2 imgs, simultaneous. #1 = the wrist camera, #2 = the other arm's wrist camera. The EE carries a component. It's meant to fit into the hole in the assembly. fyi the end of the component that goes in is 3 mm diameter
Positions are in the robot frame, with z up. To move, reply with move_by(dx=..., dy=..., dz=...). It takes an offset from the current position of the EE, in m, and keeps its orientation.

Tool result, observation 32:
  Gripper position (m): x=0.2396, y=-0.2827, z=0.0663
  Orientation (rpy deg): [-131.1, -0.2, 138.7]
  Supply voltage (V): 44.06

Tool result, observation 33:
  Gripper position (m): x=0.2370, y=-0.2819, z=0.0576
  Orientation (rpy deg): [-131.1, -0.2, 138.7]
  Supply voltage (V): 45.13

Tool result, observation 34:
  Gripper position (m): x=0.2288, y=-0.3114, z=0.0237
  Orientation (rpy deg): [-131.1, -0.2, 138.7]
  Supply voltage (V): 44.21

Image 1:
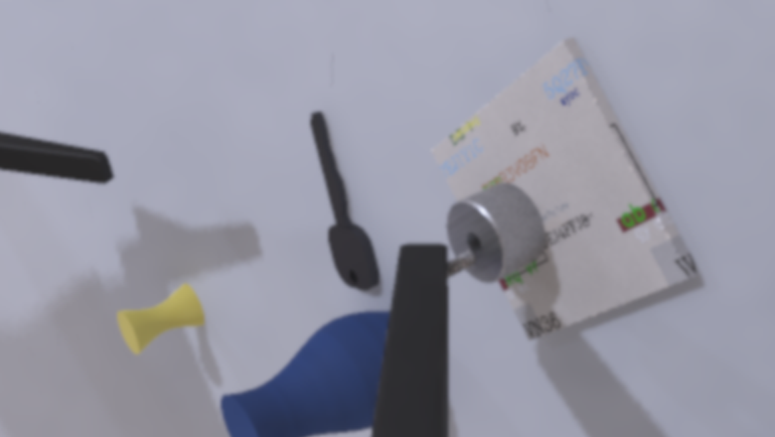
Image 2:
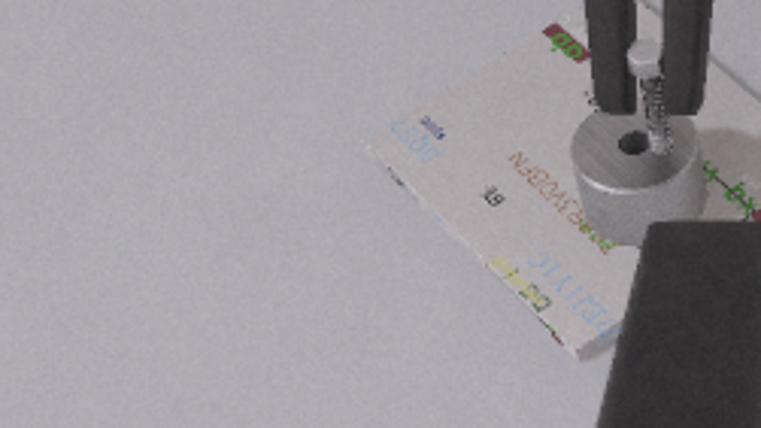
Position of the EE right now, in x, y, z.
x=0.2288, y=-0.3114, z=0.0237
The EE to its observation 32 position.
move_by(dx=0.0108, dy=0.0287, dz=0.0426)
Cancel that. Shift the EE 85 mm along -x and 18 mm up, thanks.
move_by(dx=-0.0850, dy=0.0000, dz=0.0180)
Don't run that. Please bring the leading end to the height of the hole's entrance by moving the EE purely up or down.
move_by(dx=0.0000, dy=0.0000, dz=-0.0002)
